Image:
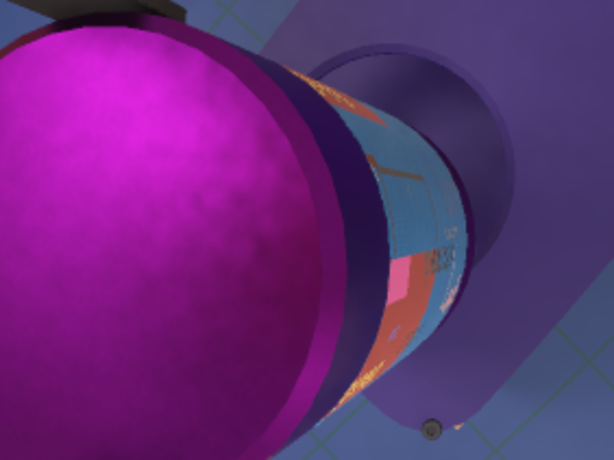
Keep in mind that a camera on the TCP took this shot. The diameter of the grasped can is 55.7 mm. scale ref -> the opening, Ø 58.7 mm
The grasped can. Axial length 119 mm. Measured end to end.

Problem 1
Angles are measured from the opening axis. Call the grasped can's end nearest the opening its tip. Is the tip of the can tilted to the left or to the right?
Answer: The tip is tilted to the right.

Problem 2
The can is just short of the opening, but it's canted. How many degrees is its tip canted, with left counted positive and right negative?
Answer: -2°

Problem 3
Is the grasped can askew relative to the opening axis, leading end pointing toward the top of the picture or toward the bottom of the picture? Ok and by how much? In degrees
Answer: 0°

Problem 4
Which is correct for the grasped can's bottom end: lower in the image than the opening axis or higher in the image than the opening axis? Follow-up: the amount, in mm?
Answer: lower, 15 mm

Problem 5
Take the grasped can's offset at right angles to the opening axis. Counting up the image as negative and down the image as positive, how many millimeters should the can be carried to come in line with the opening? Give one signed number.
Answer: -15 mm

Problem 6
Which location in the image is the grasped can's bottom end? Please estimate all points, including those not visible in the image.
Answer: [351, 237]

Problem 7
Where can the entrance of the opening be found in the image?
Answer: [386, 171]

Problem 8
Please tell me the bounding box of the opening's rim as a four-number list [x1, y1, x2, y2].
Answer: [271, 51, 506, 292]

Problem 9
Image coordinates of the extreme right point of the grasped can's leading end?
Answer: [467, 239]

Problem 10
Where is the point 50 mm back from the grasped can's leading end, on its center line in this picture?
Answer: [282, 245]

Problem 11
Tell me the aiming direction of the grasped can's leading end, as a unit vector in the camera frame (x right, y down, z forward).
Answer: [0.44, -0.04, 0.90]

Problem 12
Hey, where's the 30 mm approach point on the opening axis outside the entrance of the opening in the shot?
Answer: [364, 167]

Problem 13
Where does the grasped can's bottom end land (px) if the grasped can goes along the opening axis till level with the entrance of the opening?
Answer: [370, 233]

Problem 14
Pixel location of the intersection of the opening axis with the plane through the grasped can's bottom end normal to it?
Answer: [369, 168]

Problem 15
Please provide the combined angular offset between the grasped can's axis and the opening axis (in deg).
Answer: 2°
